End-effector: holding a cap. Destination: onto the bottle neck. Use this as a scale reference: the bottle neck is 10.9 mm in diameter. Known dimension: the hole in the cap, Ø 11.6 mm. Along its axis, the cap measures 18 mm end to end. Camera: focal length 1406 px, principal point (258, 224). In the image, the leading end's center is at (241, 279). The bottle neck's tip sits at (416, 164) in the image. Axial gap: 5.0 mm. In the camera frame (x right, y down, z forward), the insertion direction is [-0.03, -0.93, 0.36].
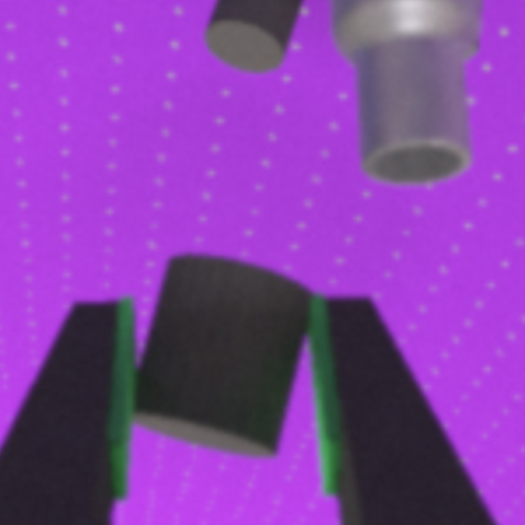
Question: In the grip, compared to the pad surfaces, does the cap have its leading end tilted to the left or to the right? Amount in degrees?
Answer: right, 16°
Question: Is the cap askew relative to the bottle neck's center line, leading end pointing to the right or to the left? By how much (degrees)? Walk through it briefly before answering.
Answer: Leading end at (241, 279)
10 mm back along its center line: (218, 368)
If it were straight, that would be at (243, 369)
The difference has a component of 26.0 px to the left
At about 9.41 px/mm, that's 26.0 / 9.41 = 2.8 mm
Its back end leans asin(2.8 / 10) = 16° that way, so its leading end points to the right
Final answer: right, 16°
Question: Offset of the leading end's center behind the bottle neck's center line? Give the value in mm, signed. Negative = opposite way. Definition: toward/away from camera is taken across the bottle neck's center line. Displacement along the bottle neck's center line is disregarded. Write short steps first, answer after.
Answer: Leading end at (241, 279), bottle neck at (416, 164)
Gap along the axis ≈ 5.0 mm
Pushed straight on, it lands at (240, 236)
Its miss has a component of 63.5 px away from the viewer
Scale that way ≈ 3.63 px/mm
Offset = 63.5 / 3.63 = 17.5 mm
Final answer: 17.5
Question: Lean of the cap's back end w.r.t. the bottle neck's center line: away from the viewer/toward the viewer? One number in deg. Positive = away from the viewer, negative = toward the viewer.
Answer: 4
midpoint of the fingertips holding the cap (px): (222, 320)
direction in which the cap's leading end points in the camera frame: [0.25, -0.93, 0.28]
